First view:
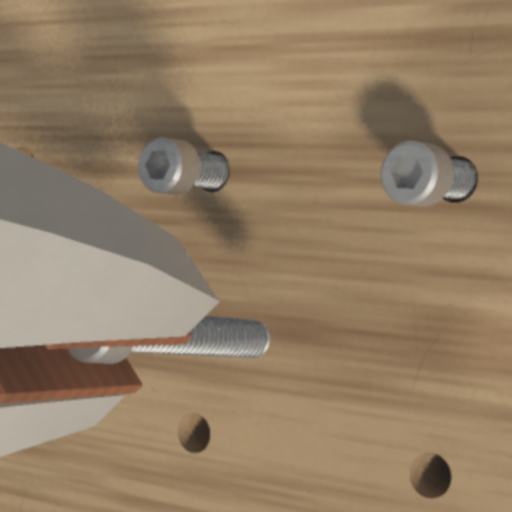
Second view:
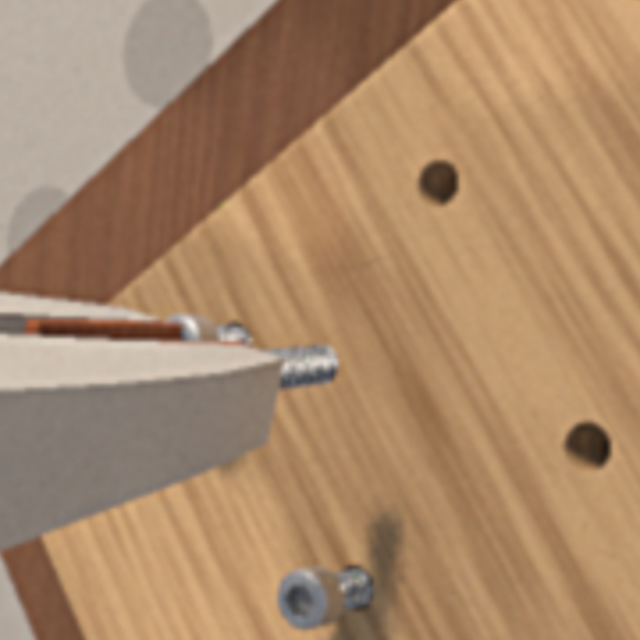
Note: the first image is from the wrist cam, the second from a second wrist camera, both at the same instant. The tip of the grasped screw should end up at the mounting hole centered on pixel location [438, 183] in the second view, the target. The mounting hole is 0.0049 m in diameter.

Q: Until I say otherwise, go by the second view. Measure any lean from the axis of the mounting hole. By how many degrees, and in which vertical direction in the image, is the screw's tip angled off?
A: 3° up
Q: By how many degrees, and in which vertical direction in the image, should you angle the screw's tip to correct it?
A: 3° down
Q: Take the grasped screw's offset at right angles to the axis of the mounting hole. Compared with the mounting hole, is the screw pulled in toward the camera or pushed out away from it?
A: Pushed out
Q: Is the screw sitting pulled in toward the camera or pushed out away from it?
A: Pushed out away from the camera, 3 mm.
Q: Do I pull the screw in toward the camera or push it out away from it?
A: Pull it in toward the camera, 3 mm.
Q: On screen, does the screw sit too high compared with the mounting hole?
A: No
